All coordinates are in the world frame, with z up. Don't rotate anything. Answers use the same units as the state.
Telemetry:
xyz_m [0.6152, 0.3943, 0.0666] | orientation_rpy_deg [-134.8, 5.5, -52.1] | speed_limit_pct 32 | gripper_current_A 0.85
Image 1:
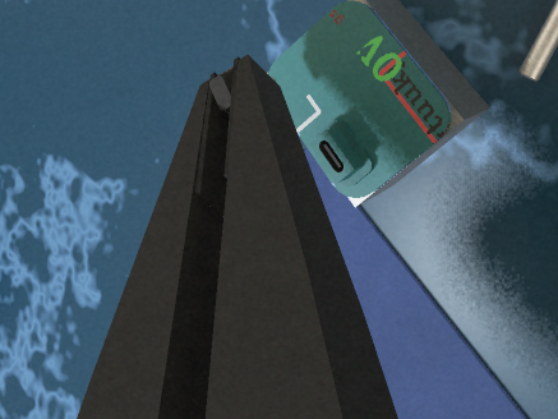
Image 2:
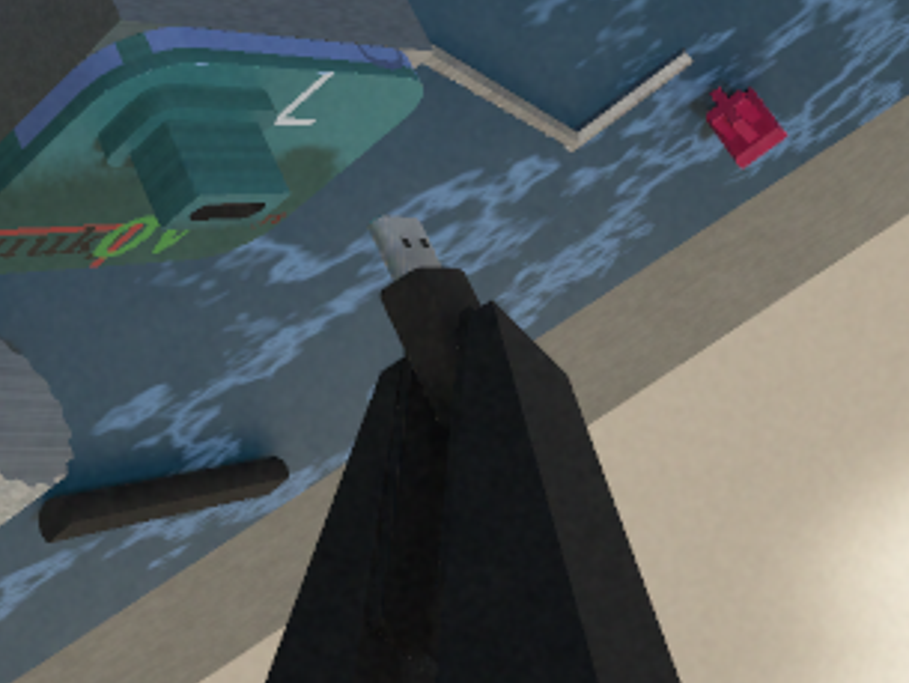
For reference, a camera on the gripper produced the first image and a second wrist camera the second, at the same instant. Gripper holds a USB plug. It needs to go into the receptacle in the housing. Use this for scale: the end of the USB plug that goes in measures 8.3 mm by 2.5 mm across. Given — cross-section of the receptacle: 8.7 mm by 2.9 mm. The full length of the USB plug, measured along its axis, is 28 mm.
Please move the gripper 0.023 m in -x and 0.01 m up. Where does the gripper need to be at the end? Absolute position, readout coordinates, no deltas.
[0.5922, 0.3943, 0.0766]
